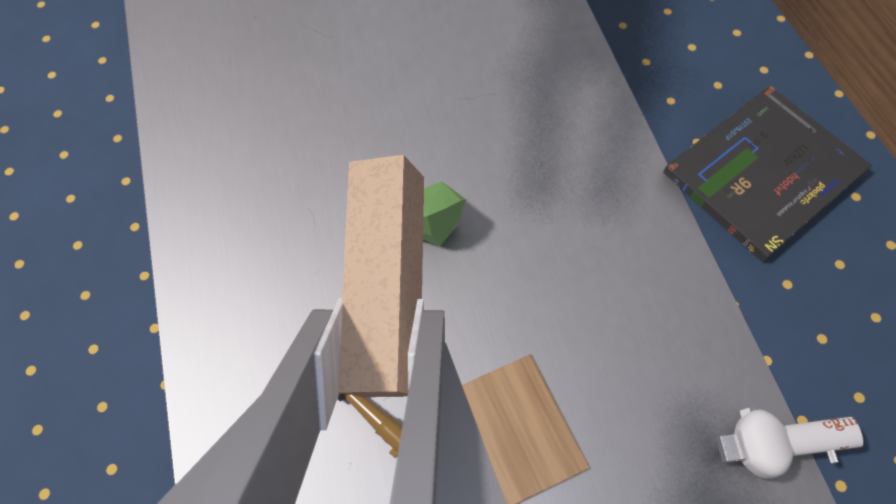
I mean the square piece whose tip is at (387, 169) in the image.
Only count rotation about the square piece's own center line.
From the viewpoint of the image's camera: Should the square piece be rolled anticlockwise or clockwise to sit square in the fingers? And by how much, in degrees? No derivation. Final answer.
Clockwise, 17 degrees
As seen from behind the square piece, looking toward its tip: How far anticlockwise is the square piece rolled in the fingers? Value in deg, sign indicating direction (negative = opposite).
17
